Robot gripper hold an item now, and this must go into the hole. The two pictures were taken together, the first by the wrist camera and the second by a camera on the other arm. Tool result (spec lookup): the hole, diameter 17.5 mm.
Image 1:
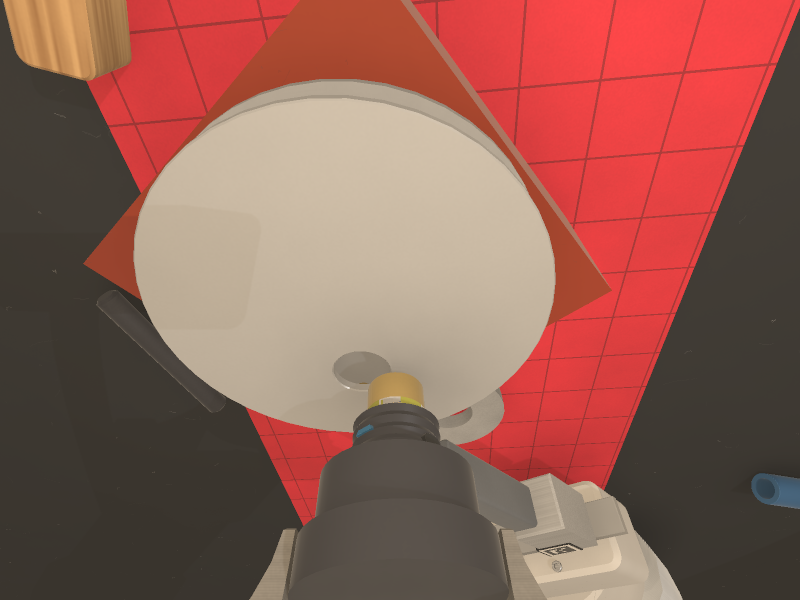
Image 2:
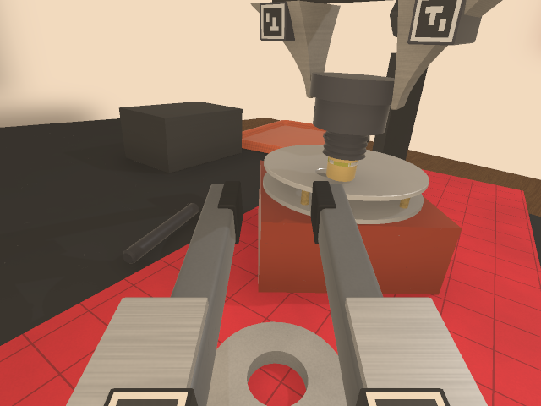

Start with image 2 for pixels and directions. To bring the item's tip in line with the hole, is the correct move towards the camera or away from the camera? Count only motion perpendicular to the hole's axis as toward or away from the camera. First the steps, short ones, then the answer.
Image 2: leading end at [340, 176], hole at [329, 172]
Image 1: leading end at [395, 389], hole at [362, 372]
Let g be the gap along the axis, d the offset away from image 2's camera, and s the offset to the right in image 2
s ≈ 6.6 mm
In image 2 it looks -1.4 mm out along the axis: 0.95 g + 0.31 d - 0.01 s = -1.4
In image 1 it looks 4.5 mm out along the axis: 0.75 g - 0.56 d - 0.36 s = 4.5
Solving: g = 1.8 mm, d = -9.9 mm
So: away
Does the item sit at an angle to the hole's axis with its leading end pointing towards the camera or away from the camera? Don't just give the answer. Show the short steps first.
If it were straight, the item would be seen about 72° from end-on
It's seen about 70° from end-on
Its back end leans 72 - 70 = 2° towards the camera, so its leading end points away from the camera
So: away
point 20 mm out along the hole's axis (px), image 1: [357, 428]
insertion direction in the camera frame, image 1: [0.00, -0.62, 0.78]
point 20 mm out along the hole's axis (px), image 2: [333, 141]
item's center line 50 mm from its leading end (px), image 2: [354, 88]
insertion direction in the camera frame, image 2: [-0.06, 0.91, 0.41]
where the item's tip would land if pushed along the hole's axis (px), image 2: [339, 179]
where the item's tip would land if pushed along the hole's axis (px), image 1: [395, 385]
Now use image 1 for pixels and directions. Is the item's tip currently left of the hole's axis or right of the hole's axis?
right
